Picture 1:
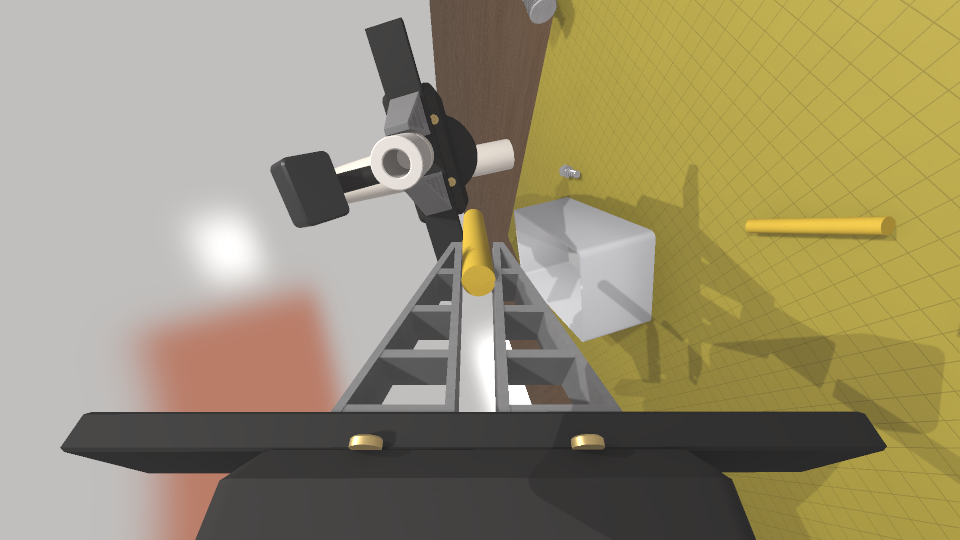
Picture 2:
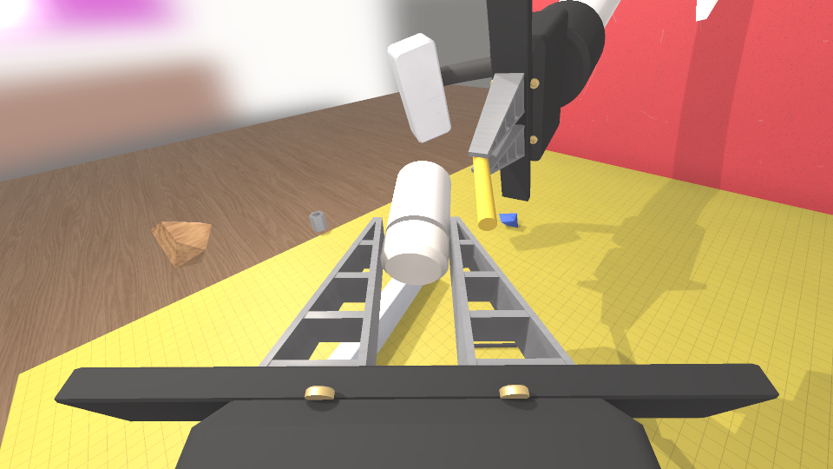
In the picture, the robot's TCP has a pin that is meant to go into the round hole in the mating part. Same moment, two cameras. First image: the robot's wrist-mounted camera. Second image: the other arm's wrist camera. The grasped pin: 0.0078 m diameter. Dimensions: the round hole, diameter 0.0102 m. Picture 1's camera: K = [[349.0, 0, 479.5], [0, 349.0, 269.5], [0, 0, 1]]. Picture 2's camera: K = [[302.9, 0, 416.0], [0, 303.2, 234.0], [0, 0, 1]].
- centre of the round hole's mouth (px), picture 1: (396, 163)
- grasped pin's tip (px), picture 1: (473, 218)
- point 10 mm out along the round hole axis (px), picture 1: (390, 167)
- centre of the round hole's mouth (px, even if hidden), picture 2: (423, 182)
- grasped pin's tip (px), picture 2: (487, 224)
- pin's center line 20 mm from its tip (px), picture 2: (484, 193)
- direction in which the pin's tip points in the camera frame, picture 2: [-0.08, 0.73, -0.67]
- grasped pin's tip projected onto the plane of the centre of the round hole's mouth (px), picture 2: (488, 228)
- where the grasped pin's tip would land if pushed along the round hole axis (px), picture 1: (473, 217)
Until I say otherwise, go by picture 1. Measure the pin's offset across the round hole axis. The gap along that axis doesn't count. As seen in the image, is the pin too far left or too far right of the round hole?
Too far right
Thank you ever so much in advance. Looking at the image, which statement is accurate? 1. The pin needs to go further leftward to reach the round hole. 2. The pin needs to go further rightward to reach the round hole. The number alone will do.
1
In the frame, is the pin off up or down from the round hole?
down
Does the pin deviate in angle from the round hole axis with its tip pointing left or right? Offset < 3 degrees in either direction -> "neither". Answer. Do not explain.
neither
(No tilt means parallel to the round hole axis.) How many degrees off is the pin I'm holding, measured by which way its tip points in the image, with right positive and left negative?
-1.7°
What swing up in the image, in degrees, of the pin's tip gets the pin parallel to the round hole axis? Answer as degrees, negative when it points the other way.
1.3
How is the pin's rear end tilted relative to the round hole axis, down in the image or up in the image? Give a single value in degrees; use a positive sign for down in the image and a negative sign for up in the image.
-1.3
